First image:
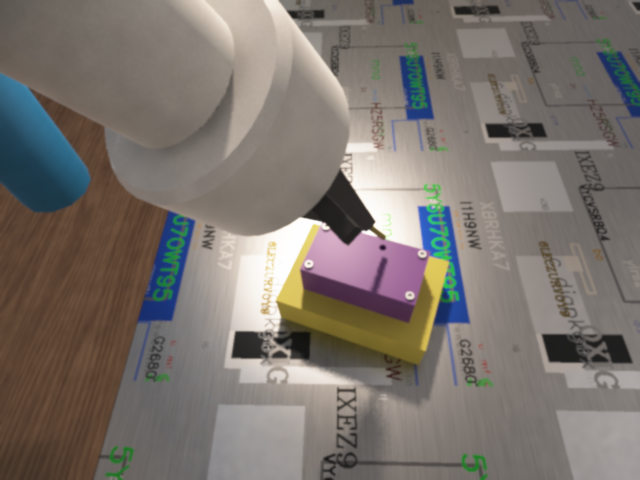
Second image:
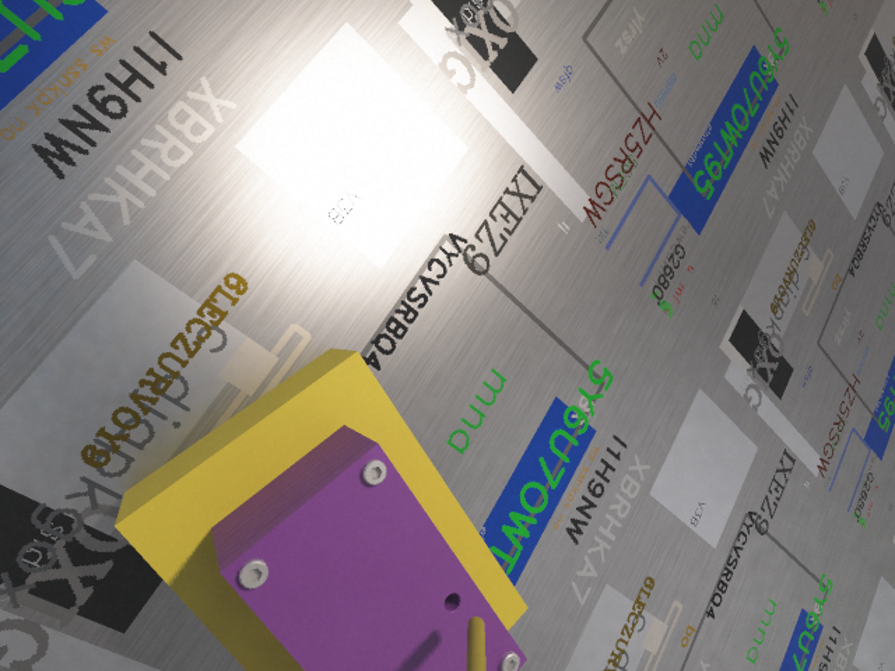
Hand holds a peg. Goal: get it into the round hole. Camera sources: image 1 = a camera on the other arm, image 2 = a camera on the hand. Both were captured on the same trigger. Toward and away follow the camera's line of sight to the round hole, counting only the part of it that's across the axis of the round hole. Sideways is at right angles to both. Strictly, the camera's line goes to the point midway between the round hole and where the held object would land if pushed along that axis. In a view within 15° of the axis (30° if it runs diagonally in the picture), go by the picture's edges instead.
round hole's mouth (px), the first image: [382, 247]
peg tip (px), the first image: [383, 237]
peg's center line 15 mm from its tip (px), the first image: [377, 232]
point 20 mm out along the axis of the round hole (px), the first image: [385, 233]
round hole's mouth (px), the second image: [452, 602]
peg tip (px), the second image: [476, 625]
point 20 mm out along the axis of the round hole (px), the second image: [488, 637]
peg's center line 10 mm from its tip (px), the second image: [476, 647]
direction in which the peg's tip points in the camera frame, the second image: [0.05, -0.02, 1.00]
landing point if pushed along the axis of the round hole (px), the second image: [451, 601]
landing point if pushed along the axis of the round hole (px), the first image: [382, 247]

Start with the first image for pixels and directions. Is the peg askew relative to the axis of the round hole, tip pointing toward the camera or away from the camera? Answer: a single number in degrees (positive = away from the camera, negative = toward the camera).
23

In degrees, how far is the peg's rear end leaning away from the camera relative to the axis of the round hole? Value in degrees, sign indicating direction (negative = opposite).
-23

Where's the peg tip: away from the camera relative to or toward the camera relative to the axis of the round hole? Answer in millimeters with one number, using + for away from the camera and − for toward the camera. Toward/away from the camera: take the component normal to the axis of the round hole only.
0

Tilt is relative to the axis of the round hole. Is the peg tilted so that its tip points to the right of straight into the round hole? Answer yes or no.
yes

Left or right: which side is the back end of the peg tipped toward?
Left
